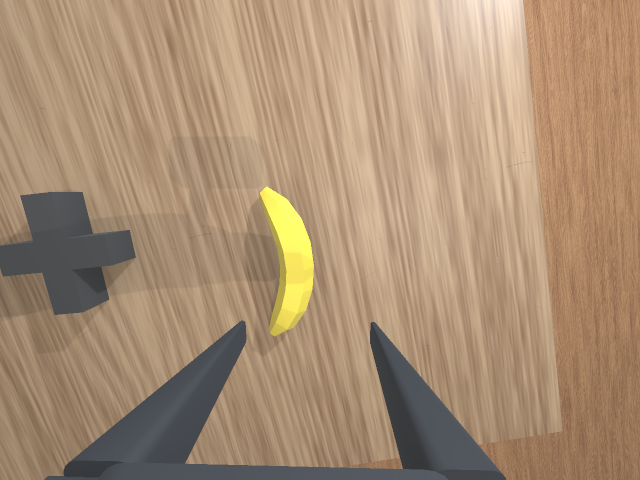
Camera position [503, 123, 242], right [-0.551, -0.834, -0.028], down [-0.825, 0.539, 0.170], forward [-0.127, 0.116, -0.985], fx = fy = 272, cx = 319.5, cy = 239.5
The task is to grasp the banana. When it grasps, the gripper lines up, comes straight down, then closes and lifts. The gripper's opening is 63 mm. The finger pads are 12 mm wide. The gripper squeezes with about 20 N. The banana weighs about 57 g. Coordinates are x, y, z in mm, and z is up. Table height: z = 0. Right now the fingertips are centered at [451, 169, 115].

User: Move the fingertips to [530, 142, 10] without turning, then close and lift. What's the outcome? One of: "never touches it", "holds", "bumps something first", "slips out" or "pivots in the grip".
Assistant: never touches it

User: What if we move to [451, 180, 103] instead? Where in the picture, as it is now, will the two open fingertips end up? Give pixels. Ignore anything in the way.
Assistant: [235, 330] and [349, 332]

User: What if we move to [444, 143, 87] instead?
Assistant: [301, 295] and [406, 296]

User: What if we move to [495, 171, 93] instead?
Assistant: [209, 252] and [319, 252]

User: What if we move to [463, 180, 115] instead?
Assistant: [214, 323] and [338, 325]

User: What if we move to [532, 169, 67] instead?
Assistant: [193, 194] and [291, 194]

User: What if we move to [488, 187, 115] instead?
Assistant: [173, 290] and [299, 291]

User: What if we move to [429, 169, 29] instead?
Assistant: [291, 300] and [368, 300]

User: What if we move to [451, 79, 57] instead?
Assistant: [377, 222] and [471, 222]
